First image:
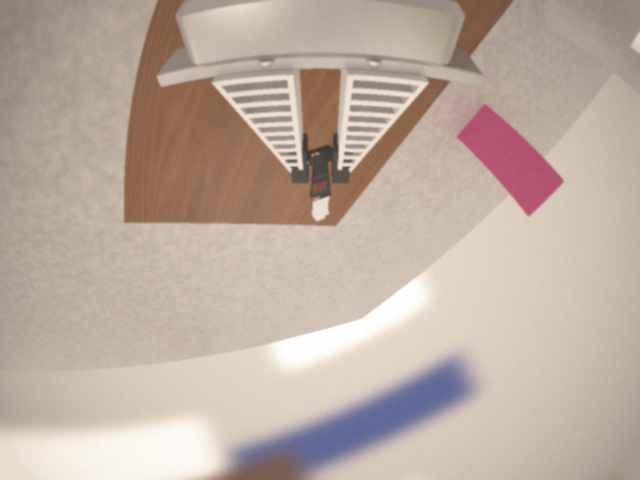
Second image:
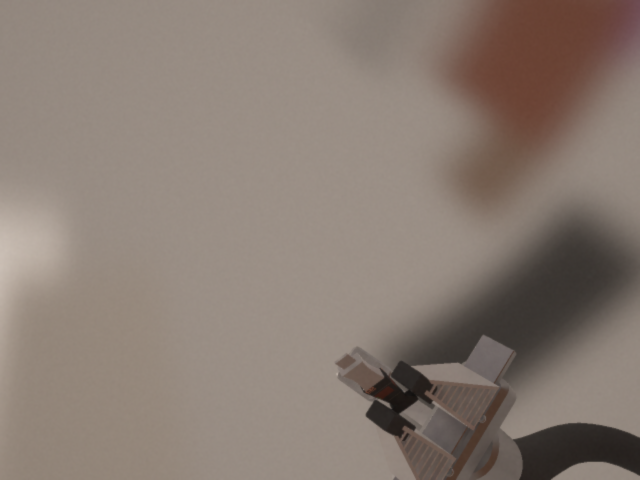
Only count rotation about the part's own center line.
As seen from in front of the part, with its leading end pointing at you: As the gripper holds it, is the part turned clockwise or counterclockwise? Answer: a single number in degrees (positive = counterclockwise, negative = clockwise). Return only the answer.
-23
